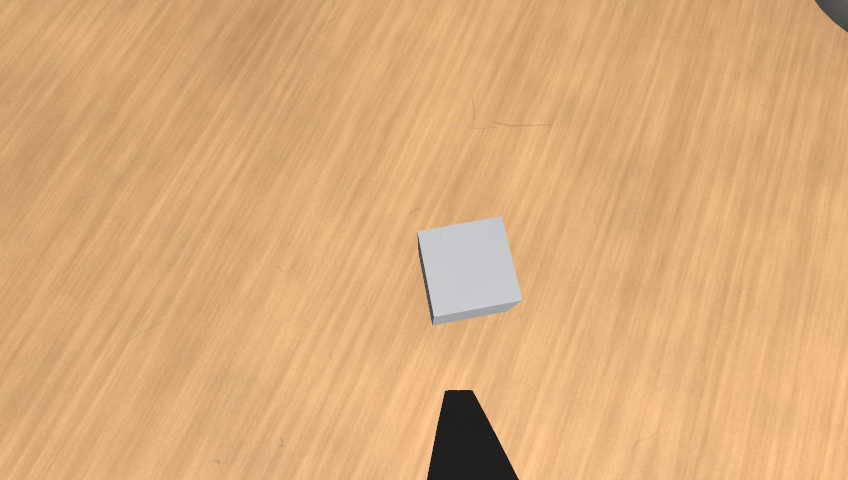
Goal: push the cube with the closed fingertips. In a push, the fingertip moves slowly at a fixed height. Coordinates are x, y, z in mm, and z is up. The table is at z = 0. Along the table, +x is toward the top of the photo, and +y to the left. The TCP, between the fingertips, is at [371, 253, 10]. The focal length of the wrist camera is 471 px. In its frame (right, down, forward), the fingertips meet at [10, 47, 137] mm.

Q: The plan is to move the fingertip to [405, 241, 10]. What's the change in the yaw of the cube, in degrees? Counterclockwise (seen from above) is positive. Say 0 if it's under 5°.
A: 26

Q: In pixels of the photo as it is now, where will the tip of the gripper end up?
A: [496, 285]

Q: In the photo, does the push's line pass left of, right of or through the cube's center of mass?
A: Right of it

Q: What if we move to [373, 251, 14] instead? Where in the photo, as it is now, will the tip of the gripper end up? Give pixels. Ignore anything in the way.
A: [468, 393]

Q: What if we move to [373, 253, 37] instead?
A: [466, 400]

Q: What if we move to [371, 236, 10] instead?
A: [519, 399]
